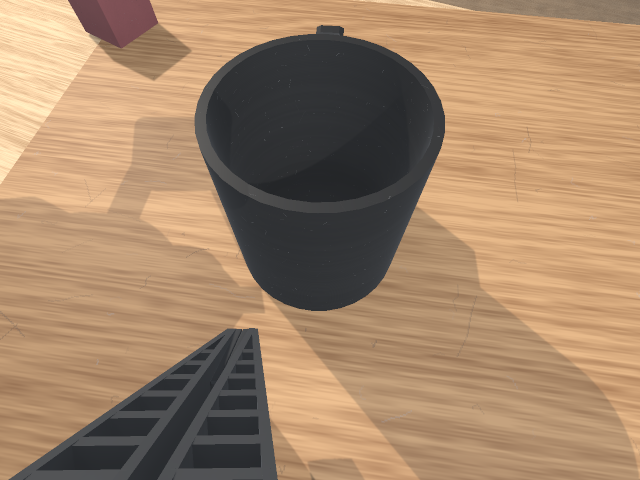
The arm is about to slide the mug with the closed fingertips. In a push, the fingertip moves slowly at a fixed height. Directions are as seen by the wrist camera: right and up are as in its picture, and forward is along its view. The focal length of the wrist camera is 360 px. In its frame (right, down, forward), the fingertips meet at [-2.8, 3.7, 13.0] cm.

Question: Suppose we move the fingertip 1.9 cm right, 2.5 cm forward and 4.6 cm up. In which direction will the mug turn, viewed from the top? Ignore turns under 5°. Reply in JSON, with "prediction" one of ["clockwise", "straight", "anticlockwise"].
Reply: {"prediction": "straight"}

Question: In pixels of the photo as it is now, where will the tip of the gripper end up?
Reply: [300, 219]
